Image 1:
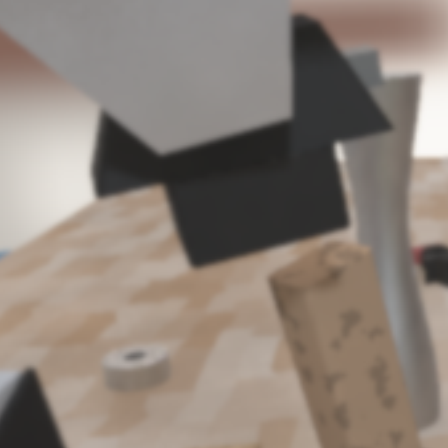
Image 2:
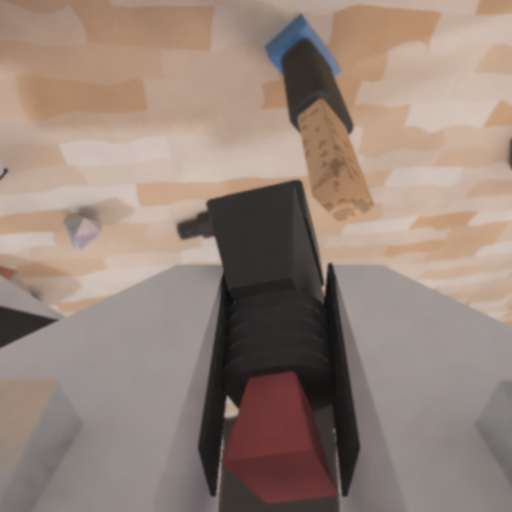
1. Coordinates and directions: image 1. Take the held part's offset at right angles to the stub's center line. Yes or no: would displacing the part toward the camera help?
No
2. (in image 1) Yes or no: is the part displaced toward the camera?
Yes
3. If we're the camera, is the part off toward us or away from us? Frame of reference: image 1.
toward us
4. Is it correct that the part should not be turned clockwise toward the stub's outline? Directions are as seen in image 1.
Yes
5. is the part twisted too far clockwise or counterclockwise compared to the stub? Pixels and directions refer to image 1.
clockwise
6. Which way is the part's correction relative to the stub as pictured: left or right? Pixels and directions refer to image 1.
Right
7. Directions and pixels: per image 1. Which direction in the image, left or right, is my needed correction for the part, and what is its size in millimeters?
Right, 5.6 mm
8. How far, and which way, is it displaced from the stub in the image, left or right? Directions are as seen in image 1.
5.6 mm left
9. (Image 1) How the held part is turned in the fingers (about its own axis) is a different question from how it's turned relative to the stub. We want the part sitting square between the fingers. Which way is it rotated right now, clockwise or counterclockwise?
Right now it's rotated counterclockwise, by 14°.
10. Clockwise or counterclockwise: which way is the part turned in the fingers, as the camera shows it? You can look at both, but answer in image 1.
counterclockwise
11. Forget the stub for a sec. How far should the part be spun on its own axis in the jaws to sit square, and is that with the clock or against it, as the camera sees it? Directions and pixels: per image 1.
14 degrees with the clock
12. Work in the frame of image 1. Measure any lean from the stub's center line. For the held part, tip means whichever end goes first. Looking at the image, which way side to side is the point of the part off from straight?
Left
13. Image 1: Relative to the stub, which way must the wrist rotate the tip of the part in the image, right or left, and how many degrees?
Right, 3 degrees
